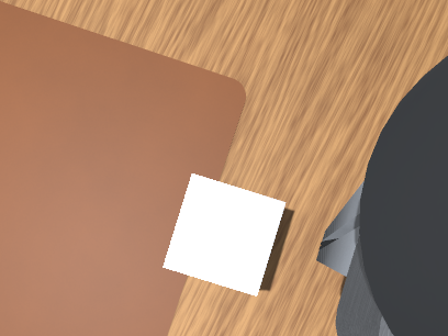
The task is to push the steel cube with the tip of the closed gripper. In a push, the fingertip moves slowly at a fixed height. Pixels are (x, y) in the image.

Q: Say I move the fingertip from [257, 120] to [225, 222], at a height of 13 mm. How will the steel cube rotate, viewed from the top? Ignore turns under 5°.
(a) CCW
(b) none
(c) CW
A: b
